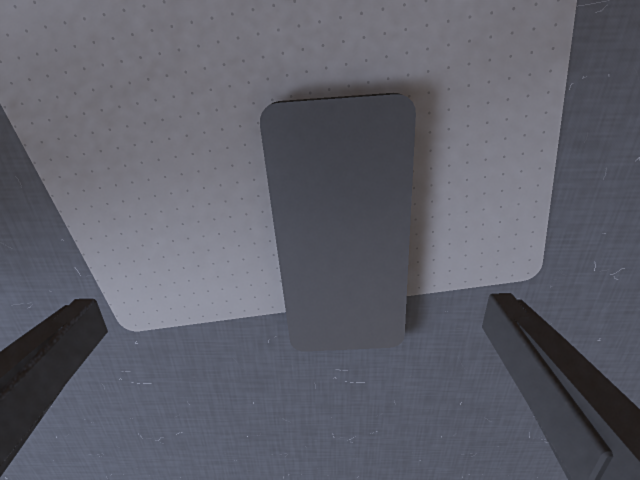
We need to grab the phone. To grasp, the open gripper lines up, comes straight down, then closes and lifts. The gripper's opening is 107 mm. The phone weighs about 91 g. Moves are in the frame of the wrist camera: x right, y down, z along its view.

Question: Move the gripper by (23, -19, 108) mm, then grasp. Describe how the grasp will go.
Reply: It's held firmly, and lifts cleanly.
